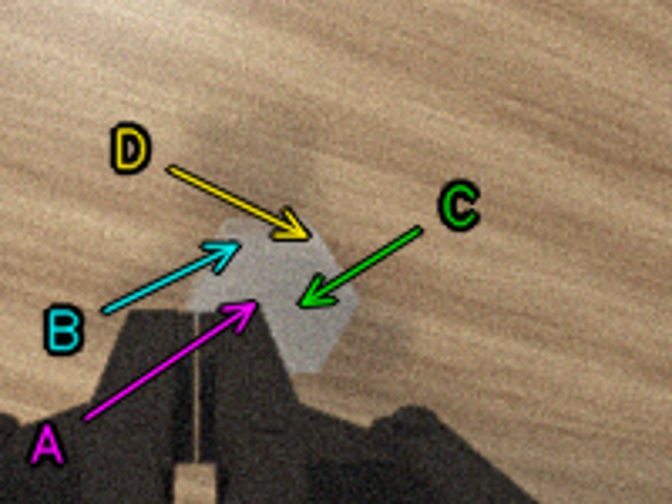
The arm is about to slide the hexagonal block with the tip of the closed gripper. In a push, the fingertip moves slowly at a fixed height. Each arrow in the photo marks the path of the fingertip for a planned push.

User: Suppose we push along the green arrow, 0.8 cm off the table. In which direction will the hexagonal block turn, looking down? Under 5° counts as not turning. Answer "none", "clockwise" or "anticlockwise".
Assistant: clockwise
